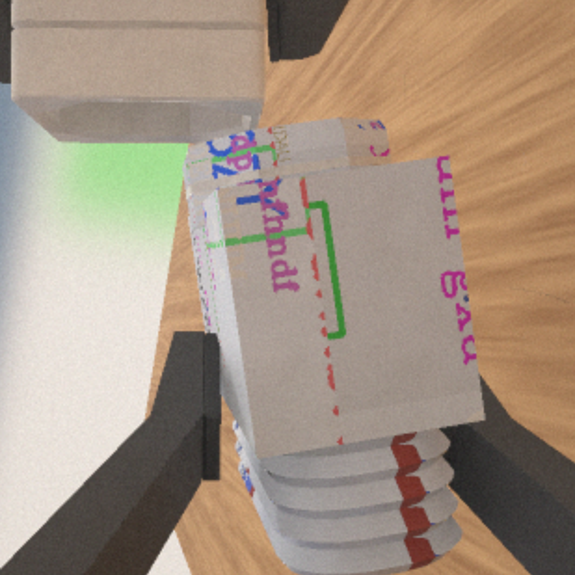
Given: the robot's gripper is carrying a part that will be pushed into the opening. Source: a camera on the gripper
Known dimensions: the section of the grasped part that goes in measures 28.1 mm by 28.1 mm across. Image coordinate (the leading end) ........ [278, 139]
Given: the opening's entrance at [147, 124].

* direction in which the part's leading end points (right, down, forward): [-0.15, -0.99, -0.04]
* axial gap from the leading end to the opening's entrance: 2.4 mm
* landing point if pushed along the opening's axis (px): [278, 122]
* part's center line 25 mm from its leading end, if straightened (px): [277, 311]
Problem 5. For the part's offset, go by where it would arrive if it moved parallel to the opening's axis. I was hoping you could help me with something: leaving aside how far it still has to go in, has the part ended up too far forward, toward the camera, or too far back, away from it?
forward
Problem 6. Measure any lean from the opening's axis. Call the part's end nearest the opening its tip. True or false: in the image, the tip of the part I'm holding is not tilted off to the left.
False
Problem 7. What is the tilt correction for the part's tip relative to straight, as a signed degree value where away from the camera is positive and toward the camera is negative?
+2°
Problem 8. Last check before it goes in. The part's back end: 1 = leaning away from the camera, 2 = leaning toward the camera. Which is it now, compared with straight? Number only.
1
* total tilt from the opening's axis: 9°
